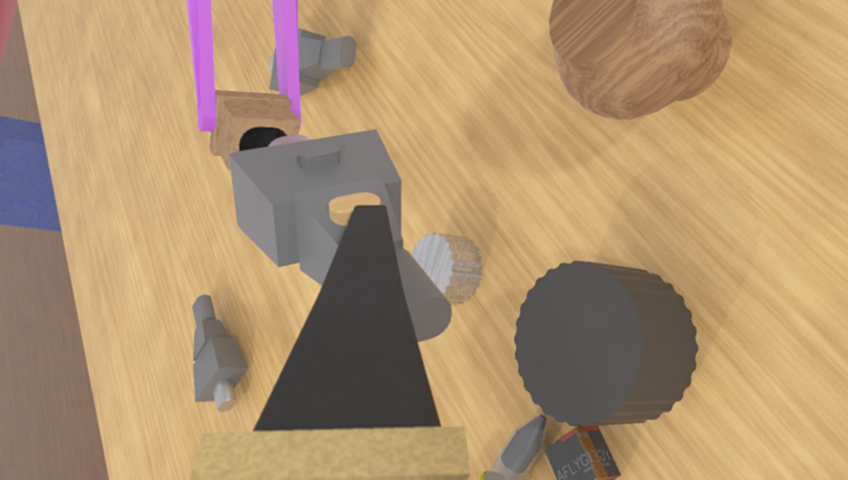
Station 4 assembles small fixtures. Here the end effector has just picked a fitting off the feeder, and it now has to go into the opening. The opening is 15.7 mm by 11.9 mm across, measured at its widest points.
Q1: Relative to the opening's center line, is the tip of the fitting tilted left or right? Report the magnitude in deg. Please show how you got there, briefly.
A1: Tip at (290, 153)
30 mm back along its center line: (324, 201)
If it were straight, that would be at (321, 194)
The difference has a component of 2.4 px right
At about 3.96 px/mm, that's 2.4 / 3.96 = 0.6 mm
Its tail end leans asin(0.6 / 30) = 1° that way, so its tip points left
So: left, 1°
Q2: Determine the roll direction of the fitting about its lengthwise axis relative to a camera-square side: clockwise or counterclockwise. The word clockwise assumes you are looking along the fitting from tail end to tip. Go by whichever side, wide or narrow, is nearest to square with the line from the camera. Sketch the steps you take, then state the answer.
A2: Across its tip, its midline runs from (265, 157) to (314, 149)
Square to the camera, that would run from (269, 167) to (311, 138)
So it's rolled about 28° clockwise
So: clockwise
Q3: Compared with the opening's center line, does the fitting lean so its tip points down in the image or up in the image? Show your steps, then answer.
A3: Tip at (290, 153)
30 mm back along its center line: (324, 201)
If it were straight, that would be at (321, 194)
The difference has a component of 6.9 px down in the image
At about 3.68 px/mm, that's 6.9 / 3.68 = 1.9 mm
Its tail end leans asin(1.9 / 30) = 4° that way, so its tip points up in the image
So: up
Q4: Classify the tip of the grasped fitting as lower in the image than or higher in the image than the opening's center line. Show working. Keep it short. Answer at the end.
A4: Tip at (290, 153), opening at (264, 145)
Gap along the axis ≈ 23.6 mm
Pushed straight in, it lands at (270, 126)
Its miss has a component of 18.1 px up in the image
Scale that way ≈ 3.13 px/mm
Offset = 18.1 / 3.13 = 5.8 mm
So: higher
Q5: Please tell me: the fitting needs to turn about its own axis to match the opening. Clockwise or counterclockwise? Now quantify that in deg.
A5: clockwise, 11°
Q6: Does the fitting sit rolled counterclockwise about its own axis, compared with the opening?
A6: yes
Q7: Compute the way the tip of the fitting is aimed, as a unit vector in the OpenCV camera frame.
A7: [-0.41, -0.48, 0.78]
